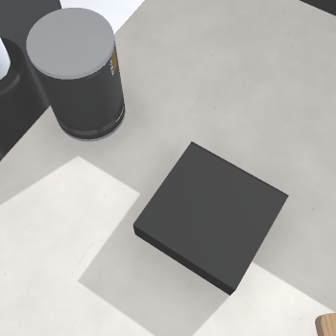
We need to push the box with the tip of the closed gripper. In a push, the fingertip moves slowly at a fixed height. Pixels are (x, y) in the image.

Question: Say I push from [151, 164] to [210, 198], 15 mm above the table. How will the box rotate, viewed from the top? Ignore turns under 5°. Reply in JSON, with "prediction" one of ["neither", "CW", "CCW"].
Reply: {"prediction": "CW"}
